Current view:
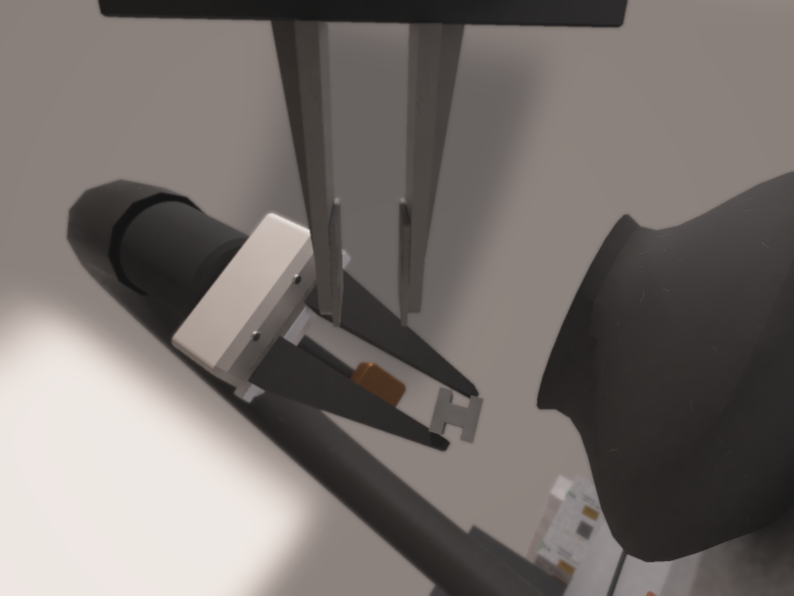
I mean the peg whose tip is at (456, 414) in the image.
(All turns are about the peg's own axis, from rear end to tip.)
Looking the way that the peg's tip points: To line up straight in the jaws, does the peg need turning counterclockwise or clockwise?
counterclockwise
